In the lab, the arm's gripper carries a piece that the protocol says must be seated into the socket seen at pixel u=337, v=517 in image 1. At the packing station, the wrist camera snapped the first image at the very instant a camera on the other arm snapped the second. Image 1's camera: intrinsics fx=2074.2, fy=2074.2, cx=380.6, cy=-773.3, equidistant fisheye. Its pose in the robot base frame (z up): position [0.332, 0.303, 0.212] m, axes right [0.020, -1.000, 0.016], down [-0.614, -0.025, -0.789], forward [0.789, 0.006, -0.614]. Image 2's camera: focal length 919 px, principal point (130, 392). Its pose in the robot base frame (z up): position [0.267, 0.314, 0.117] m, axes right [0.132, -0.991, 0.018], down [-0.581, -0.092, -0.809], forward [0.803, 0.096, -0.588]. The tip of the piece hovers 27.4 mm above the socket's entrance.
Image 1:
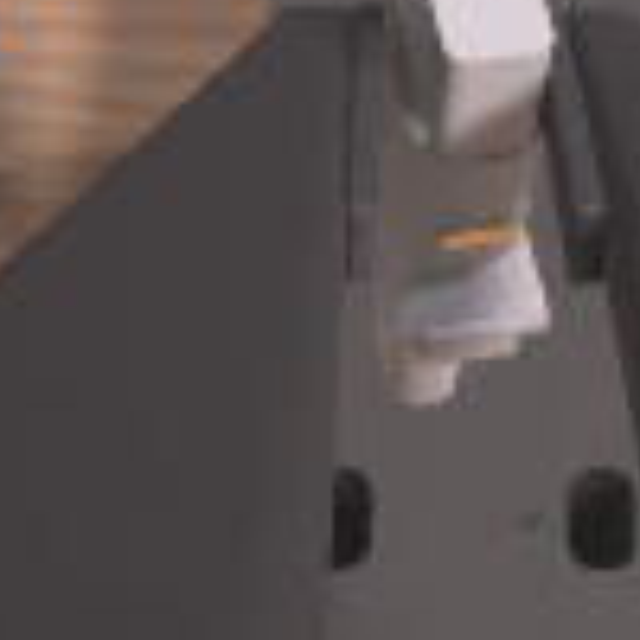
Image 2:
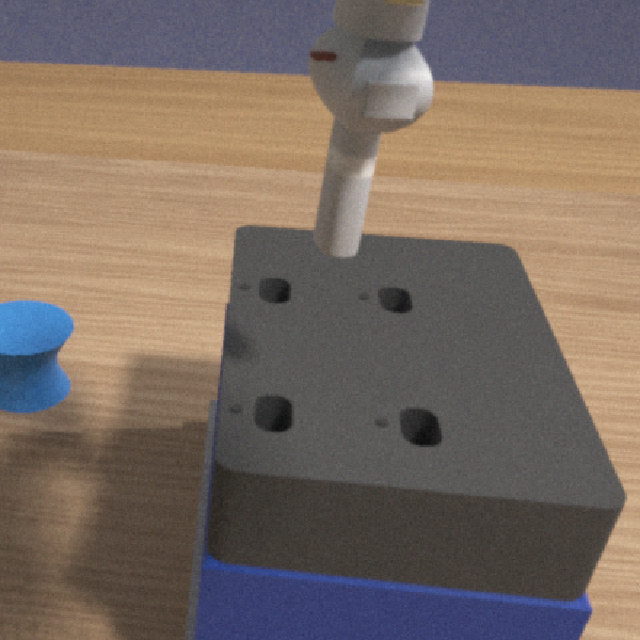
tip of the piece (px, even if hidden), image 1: (414, 355)
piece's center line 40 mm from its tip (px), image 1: (454, 84)
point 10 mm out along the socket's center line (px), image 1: (336, 485)
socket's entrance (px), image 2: (273, 413)
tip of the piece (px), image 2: (334, 246)
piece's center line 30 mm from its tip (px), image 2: (374, 31)
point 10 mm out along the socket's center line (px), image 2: (280, 361)
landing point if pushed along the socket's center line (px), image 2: (309, 395)
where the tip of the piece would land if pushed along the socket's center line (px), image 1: (405, 460)

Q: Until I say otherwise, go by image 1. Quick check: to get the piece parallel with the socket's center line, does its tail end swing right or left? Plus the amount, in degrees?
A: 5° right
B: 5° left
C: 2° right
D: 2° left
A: D

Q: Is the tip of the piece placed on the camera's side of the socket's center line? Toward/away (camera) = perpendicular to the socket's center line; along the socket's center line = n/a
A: no

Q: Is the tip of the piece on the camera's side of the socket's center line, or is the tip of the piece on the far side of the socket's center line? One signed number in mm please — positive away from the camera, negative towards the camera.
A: 6

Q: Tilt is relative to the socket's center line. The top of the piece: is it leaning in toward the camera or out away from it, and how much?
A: Out away from the camera, 5 degrees

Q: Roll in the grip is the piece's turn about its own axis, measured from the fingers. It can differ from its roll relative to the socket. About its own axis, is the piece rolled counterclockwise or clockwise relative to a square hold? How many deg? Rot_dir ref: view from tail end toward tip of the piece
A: counterclockwise, 12°

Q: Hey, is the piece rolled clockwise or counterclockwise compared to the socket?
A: counterclockwise

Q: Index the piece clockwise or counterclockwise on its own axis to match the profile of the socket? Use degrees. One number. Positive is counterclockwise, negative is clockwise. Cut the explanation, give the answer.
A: -12

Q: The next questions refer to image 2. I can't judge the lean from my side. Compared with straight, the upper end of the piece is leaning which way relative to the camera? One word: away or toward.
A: away

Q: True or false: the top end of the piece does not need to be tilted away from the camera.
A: True
